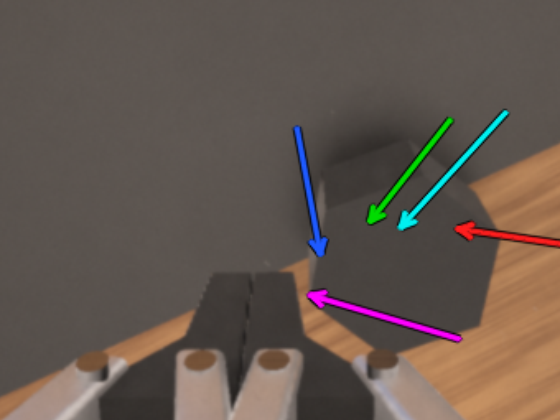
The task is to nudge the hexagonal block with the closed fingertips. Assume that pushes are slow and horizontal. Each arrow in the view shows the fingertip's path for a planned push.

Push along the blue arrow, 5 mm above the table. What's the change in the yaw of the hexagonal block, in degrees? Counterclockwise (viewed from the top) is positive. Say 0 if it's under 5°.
37
